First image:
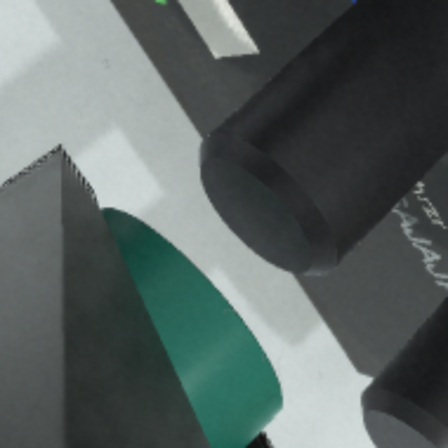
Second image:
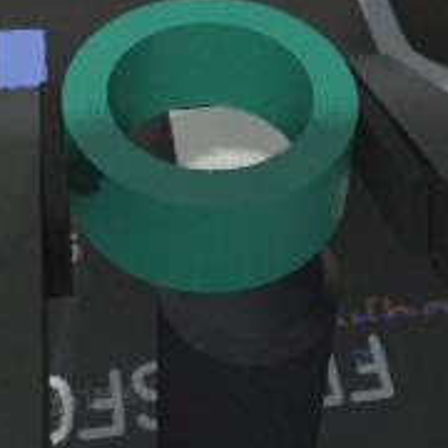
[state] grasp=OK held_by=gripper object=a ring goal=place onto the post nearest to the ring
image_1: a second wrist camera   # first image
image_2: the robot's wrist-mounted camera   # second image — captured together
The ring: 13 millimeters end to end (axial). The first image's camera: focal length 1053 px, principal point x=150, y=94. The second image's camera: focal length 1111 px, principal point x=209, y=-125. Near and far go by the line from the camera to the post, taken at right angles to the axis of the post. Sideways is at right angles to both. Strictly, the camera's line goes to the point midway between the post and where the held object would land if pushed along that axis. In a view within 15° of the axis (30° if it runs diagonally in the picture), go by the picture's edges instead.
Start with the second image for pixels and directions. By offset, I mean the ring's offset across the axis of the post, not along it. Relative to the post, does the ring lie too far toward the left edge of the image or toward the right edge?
It lies too far toward the left edge.
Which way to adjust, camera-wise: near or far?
Near.
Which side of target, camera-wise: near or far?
Far.
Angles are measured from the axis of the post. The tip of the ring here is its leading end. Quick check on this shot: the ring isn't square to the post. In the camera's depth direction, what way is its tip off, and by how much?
Toward the camera, 2.0°
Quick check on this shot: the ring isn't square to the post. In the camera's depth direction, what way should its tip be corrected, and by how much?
Away from the camera, 2.0°
